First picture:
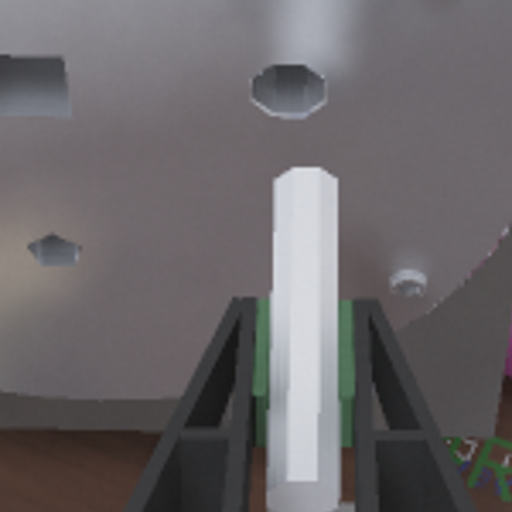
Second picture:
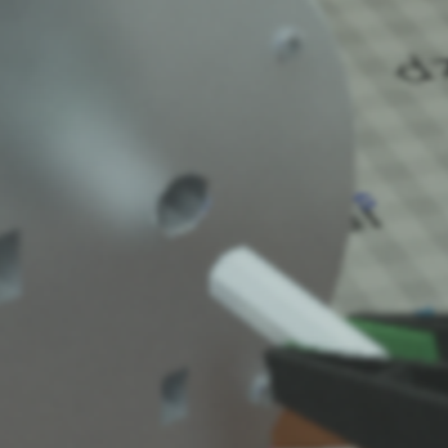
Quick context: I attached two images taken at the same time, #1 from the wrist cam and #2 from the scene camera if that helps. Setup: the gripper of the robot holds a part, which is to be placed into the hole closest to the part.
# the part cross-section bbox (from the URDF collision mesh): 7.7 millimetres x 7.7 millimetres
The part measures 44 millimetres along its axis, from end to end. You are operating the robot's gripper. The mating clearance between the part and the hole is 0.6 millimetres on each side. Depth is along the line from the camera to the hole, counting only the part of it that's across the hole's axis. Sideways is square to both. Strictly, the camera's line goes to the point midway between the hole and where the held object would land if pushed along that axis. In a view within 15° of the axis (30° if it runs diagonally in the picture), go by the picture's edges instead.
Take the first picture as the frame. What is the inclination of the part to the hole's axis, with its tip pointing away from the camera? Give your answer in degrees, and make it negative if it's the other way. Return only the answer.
1
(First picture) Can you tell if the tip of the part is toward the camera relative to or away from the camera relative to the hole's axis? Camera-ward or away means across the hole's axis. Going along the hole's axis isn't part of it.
Away
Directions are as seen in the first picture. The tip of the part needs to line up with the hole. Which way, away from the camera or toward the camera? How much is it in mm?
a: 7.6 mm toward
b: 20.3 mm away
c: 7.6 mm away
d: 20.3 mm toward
a
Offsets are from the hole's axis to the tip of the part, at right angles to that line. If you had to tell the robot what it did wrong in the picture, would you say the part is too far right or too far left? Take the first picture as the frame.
I'd say it's too far right.
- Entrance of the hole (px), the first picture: (288, 91)
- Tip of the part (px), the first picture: (306, 188)
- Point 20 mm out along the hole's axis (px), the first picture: (283, 217)
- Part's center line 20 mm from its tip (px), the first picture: (305, 319)
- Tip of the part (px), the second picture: (233, 274)
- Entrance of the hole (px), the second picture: (183, 203)
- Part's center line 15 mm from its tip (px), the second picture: (300, 325)
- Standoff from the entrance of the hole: 9.0 mm
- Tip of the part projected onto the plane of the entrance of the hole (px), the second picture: (195, 244)
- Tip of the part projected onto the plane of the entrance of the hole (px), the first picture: (308, 133)
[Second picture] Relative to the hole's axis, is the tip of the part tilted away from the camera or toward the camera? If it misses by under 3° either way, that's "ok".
ok
